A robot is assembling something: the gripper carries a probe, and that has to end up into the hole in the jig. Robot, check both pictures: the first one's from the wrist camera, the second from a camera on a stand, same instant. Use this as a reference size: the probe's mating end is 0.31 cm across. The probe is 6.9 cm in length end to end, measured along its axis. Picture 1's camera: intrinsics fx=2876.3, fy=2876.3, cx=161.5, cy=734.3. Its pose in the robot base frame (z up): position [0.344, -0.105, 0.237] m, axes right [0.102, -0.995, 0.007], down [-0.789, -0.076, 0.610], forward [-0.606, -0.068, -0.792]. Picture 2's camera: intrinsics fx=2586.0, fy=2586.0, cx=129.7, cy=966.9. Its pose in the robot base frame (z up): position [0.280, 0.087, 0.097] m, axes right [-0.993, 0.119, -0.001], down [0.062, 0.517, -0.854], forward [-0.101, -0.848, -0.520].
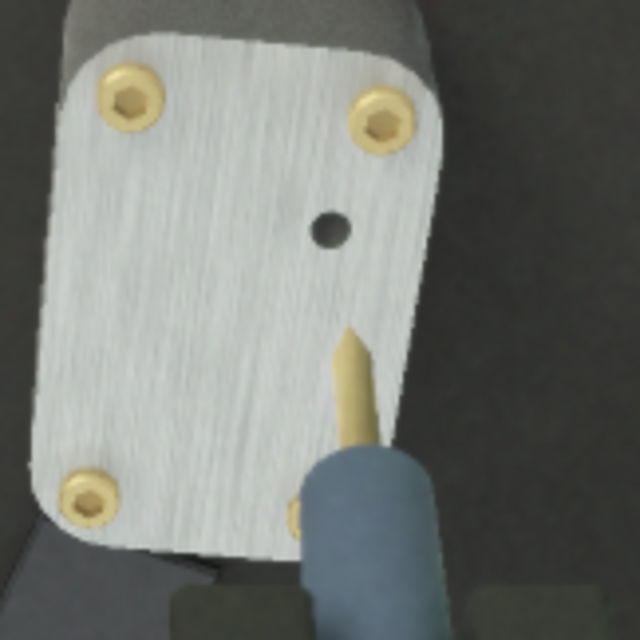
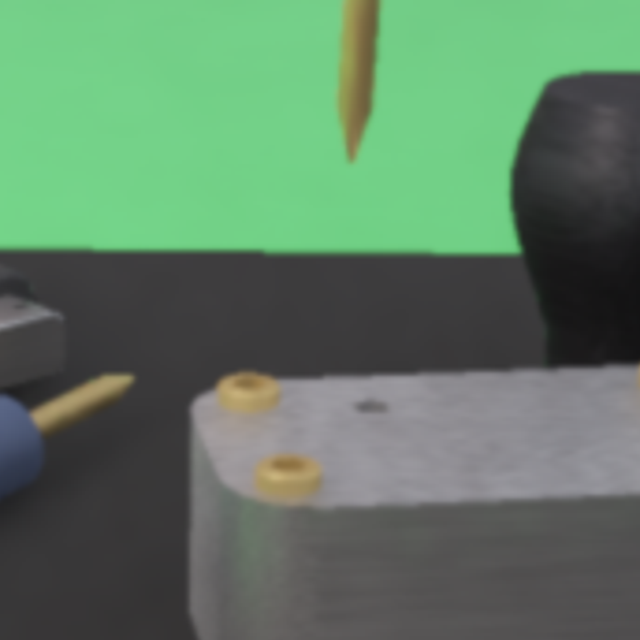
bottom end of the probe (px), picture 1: (348,328)
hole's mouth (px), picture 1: (330,230)
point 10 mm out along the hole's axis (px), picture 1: (337,288)
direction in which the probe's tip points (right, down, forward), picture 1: [0.00, -0.63, 0.78]
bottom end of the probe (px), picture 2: (351,163)
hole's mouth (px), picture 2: (371,407)
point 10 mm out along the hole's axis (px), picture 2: (377,296)
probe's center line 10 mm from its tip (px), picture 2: (359,40)
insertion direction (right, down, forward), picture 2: [0.00, 0.85, 0.52]
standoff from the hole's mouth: 22 mm
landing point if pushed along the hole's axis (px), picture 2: (340,409)
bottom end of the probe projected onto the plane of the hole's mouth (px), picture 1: (333,199)
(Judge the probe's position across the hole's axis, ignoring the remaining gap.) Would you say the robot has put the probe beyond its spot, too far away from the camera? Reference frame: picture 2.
No
